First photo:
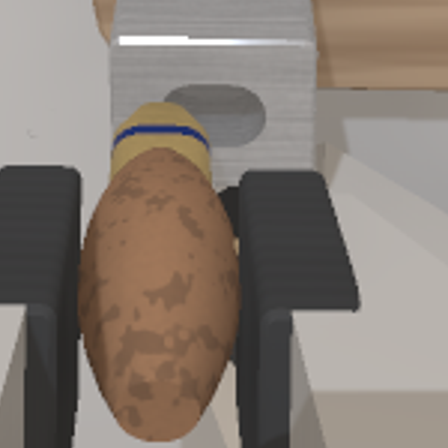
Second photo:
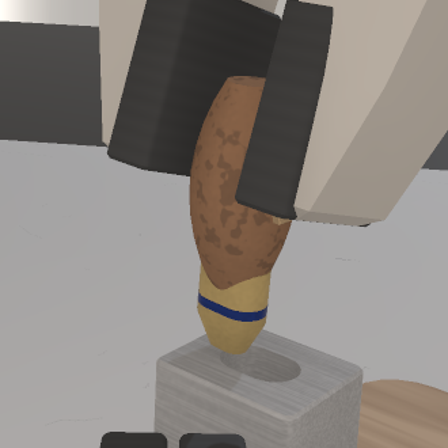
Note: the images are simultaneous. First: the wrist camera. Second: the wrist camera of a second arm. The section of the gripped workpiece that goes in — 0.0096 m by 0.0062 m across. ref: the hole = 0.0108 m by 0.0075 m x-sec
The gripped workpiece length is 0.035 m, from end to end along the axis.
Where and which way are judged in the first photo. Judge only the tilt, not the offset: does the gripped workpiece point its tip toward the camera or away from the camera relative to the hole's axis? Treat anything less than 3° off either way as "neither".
neither

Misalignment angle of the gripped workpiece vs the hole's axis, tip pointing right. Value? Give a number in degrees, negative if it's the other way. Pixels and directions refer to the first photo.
-3

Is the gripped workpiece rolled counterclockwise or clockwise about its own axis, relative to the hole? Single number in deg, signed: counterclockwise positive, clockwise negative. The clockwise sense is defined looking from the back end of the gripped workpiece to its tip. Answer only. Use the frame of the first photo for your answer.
-2

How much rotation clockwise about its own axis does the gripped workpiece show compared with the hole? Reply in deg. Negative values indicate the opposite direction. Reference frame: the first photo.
2

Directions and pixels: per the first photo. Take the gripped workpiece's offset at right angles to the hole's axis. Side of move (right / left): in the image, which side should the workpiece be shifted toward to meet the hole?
Right

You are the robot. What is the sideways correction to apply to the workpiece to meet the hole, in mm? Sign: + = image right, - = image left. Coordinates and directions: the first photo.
+5.2 mm
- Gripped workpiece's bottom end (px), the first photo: x=161, y=117
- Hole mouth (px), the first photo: x=212, y=116
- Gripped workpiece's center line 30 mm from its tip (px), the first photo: x=157, y=356
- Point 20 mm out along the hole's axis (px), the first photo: x=209, y=260
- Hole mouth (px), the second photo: x=259, y=363
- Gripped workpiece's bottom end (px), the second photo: x=228, y=344
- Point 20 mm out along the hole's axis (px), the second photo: x=269, y=211
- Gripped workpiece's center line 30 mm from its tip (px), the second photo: x=249, y=121
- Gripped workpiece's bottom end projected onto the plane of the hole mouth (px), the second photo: x=228, y=349
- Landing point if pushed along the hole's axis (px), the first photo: x=161, y=113

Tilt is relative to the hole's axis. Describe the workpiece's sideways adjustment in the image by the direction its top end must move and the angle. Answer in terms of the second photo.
Left, 2°

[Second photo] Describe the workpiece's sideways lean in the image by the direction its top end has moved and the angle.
Right, 2°

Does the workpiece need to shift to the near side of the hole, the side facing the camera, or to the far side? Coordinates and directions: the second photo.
near

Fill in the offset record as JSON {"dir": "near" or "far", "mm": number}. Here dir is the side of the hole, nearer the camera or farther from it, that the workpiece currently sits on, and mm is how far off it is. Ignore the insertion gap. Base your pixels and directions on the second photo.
{"dir": "far", "mm": 3.1}
